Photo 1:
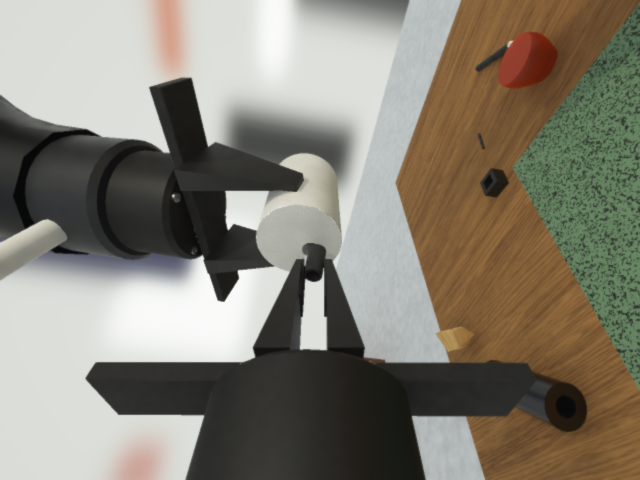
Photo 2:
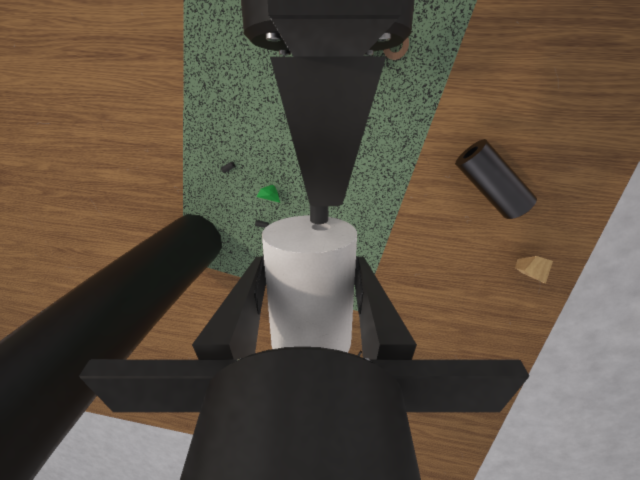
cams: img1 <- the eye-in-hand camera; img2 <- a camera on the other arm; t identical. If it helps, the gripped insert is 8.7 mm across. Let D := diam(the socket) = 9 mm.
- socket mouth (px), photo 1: [310, 249]
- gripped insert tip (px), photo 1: [317, 251]
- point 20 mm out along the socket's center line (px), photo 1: [309, 277]
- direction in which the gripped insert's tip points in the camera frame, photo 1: [0.12, -0.60, 0.79]
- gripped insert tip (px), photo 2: [319, 220]
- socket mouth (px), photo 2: [320, 226]
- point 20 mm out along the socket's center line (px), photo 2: [321, 184]
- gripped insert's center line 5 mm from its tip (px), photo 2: [319, 210]
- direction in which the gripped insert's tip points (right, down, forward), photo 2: [0.00, 0.86, 0.51]
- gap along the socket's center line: 2.1 mm
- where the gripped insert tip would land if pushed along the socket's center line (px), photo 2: [319, 224]
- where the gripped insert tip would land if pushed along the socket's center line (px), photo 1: [317, 248]
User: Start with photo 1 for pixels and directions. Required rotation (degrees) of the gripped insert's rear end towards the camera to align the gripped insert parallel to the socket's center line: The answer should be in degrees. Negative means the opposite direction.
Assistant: 0
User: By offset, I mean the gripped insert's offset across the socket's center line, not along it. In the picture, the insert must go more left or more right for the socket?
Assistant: More left
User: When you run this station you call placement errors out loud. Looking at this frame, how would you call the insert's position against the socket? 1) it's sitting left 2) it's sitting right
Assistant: 2
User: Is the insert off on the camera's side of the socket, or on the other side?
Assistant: the camera's side
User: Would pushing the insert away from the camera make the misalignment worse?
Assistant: No
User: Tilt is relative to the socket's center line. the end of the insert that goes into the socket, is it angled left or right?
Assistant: right
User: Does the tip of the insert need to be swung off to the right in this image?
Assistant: No.
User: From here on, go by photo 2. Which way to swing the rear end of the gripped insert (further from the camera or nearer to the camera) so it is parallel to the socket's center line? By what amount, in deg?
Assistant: further, 6°
